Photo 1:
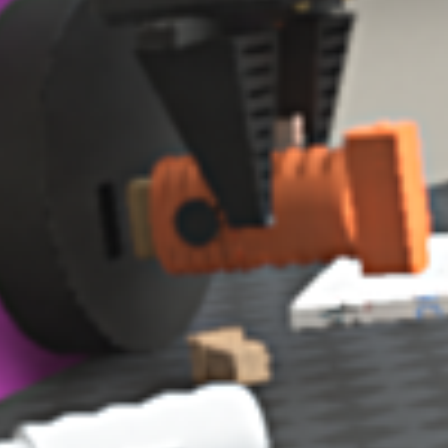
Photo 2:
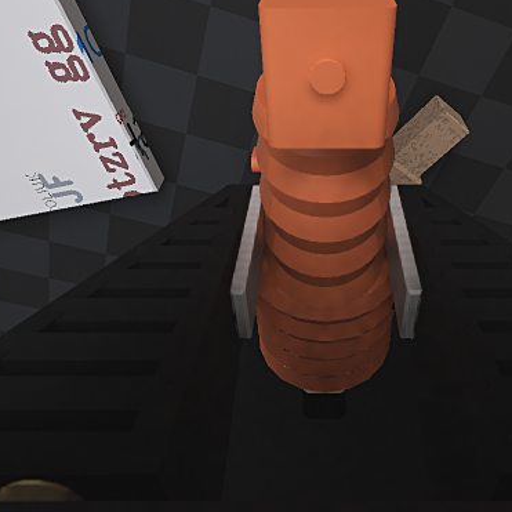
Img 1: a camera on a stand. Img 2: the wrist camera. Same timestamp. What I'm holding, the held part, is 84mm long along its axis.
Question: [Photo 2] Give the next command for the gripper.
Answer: It's lined up and straight, so push it straight in.

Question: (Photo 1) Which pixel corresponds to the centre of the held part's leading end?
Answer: [138, 219]

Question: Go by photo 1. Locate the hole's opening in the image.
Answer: [110, 221]

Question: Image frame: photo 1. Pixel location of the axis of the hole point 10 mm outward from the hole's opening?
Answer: [141, 219]

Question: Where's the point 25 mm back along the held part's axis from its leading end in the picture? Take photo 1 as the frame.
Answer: [218, 213]

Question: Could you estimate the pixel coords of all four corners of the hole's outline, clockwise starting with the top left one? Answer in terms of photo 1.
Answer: [96, 185], [113, 180], [124, 256], [106, 263]

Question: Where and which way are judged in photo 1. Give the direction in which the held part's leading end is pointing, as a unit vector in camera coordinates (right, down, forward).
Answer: [-0.92, 0.06, 0.38]

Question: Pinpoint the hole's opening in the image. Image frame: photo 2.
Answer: [324, 374]

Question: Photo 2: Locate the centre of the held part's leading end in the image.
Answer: [324, 351]

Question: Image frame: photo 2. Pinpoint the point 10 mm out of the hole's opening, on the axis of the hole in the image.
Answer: [324, 349]

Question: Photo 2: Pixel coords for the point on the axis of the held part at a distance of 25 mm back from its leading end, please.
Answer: [324, 277]

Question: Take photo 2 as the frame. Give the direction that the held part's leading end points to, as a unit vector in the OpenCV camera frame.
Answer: [0.00, 0.83, 0.55]

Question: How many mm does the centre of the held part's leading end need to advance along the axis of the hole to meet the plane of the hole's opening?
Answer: 9.2 mm

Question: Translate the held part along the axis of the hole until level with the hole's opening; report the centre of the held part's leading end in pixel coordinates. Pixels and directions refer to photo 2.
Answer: [324, 374]

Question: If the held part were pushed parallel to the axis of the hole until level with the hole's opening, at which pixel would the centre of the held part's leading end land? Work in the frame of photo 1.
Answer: [110, 221]

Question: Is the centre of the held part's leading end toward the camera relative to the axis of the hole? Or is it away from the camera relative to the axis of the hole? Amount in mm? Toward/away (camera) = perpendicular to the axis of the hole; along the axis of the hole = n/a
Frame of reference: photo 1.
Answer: 0.0 mm
